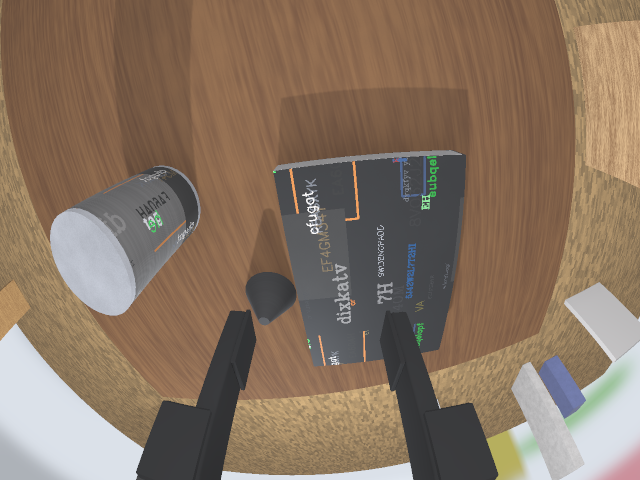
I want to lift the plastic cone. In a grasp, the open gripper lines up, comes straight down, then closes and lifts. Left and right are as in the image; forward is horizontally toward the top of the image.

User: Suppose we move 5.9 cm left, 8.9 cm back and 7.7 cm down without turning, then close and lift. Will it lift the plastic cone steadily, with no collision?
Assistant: No

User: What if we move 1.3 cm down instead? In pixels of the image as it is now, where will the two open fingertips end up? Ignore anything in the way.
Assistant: [258, 306] and [377, 307]

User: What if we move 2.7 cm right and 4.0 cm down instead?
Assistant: [313, 277] and [413, 276]

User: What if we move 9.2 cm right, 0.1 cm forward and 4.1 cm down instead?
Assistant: [421, 274] and [498, 271]

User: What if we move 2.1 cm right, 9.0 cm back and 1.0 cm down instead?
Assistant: [306, 402] and [389, 399]

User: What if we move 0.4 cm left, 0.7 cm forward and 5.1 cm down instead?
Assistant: [263, 256] and [362, 257]

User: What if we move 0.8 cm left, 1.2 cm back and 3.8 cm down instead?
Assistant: [255, 295] and [354, 296]

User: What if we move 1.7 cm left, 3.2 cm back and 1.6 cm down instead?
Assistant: [239, 342] and [340, 345]

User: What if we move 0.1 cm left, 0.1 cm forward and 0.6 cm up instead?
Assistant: [247, 332] and [382, 334]
